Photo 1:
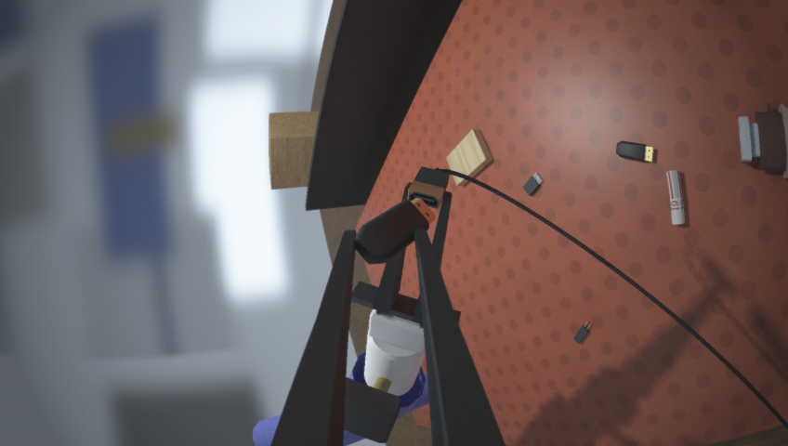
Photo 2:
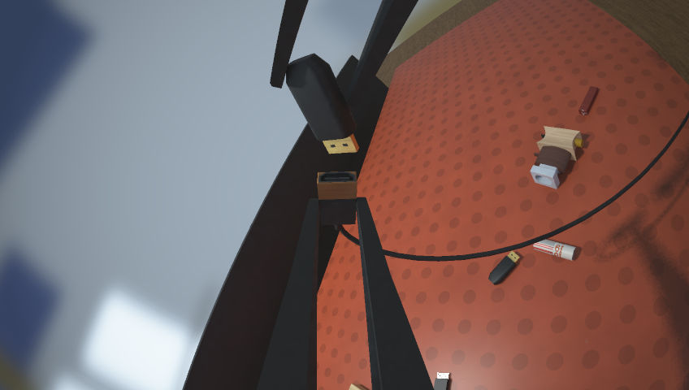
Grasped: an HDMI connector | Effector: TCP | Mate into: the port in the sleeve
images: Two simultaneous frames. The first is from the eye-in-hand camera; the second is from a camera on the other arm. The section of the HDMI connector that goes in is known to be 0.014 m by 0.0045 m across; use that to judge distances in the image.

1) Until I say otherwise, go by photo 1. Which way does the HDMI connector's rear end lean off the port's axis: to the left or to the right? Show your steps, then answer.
Tip at (425, 208)
30 mm back along its center line: (384, 236)
If it were straight, that would be at (408, 248)
The difference has a component of 26.5 px to the left
At about 2.42 px/mm, that's 26.5 / 2.42 = 11.0 mm
Its rear end leans asin(11.0 / 30) = 22° that way, so its tip points to the right
So: Left

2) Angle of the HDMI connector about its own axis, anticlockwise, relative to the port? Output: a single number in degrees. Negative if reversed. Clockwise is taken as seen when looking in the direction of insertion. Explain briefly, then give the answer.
Across its tip, its midline runs from (416, 198) to (435, 219)
Matched to the port, that would run from (414, 202) to (437, 214)
So it's rolled about 26° clockwise
So: -26

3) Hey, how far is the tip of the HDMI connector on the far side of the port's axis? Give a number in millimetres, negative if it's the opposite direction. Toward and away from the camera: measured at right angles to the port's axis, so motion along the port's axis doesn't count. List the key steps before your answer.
Photo 1: tip at (425, 208), port at (423, 199)
Photo 2: tip at (344, 149), port at (337, 176)
Let g be the gap along the axis, d the offset away from photo 1's camera, and s the offset to the right in photo 1
s ≈ 2.9 mm
In photo 1 it looks 3.6 mm out along the axis: 0.56 g + 0.83 d - 0.01 s = 3.6
In photo 2 it looks 11.6 mm out along the axis: 0.77 g - 0.63 d - 0.13 s = 11.6
Solving: g = 12.3 mm, d = -3.9 mm
So: -3.9
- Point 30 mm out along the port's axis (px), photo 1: (407, 233)
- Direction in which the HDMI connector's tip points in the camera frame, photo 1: [0.64, -0.43, 0.64]
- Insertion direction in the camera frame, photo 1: [0.32, -0.57, 0.76]
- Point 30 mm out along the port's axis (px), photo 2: (335, 116)
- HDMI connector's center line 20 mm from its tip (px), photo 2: (325, 111)
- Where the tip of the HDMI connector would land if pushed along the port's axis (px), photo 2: (344, 172)
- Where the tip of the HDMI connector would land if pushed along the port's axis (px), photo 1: (431, 196)

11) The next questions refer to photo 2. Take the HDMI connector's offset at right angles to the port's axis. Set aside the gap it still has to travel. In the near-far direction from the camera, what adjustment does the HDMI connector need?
Move it nearer the camera.

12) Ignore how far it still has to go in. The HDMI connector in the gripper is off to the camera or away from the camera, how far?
Away from the camera, 3.4 mm.
